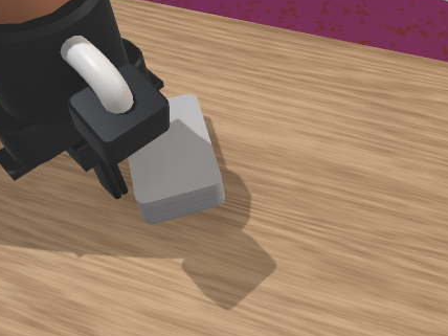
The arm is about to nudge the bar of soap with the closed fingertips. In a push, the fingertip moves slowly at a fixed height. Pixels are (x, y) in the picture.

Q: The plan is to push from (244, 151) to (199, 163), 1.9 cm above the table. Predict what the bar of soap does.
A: It slides, and turns clockwise by about 15° (seen from above).
